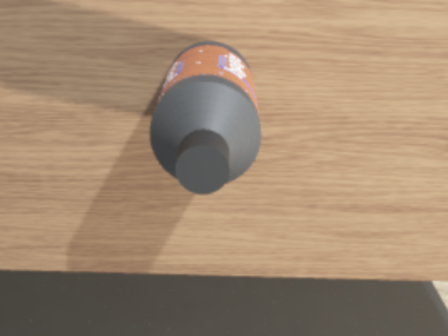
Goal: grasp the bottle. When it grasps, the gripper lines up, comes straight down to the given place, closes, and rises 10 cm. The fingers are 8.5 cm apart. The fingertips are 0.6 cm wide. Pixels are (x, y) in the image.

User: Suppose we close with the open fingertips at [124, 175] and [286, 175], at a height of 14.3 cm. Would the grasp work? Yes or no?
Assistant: Yes
